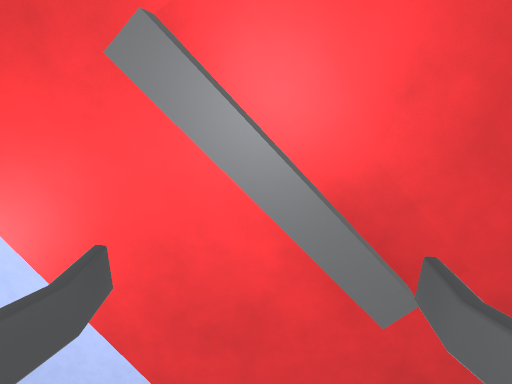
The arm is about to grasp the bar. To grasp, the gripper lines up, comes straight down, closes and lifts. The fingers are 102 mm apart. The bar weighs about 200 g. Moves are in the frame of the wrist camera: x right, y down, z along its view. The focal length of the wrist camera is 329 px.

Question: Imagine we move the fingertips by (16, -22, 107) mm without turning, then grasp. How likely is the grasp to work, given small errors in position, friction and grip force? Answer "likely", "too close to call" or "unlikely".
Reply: unlikely

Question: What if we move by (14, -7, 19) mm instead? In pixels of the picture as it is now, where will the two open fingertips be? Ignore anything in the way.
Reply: (167, 239) and (432, 248)

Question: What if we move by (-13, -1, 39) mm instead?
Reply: (119, 245) and (345, 253)
